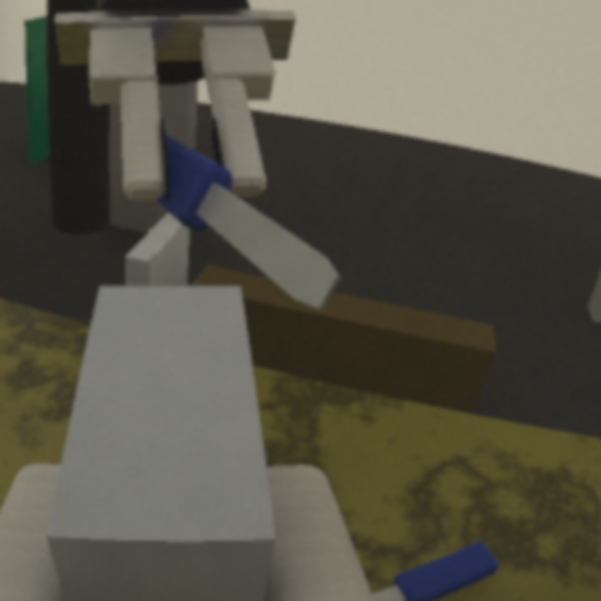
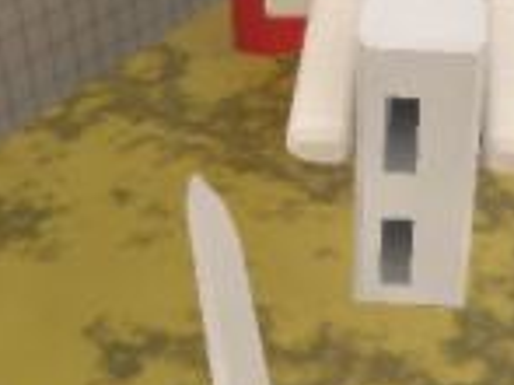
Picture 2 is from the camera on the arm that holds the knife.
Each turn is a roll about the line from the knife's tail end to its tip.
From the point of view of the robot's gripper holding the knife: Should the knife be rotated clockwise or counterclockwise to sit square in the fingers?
Clockwise

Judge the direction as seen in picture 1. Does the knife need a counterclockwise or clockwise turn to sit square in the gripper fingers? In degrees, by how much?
31° counterclockwise

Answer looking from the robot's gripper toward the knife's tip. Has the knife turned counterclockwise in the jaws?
Yes
